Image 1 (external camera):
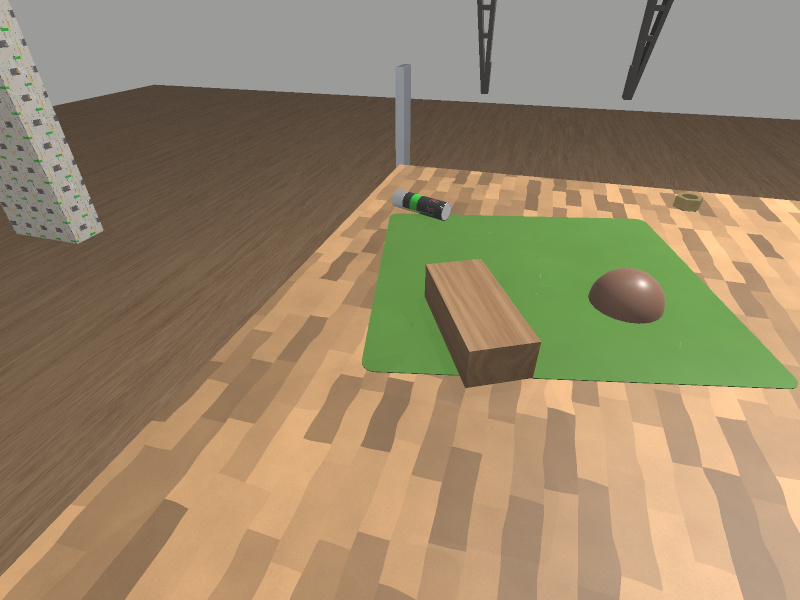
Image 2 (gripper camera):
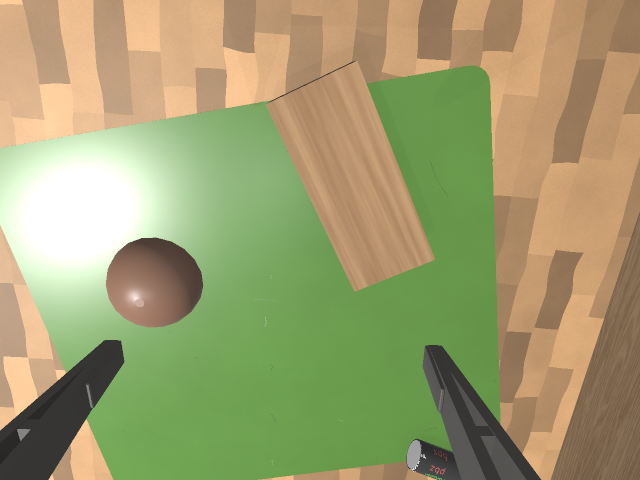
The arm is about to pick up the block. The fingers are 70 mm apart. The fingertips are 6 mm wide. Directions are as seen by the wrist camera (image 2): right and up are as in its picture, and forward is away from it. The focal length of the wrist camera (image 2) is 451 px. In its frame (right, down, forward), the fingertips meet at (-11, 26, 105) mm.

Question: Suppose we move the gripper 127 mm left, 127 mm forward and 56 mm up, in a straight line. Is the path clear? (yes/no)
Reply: yes

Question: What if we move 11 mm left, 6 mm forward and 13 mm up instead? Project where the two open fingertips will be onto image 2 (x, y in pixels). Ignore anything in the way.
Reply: (89, 293) and (374, 297)

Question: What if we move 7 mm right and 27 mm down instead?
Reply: (153, 469) and (453, 473)

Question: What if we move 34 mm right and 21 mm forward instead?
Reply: (277, 332) and (527, 336)

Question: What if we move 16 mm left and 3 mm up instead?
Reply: (55, 339) and (355, 343)

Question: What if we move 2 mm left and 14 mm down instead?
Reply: (113, 411) and (414, 415)

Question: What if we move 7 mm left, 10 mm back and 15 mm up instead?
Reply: (67, 294) and (400, 299)
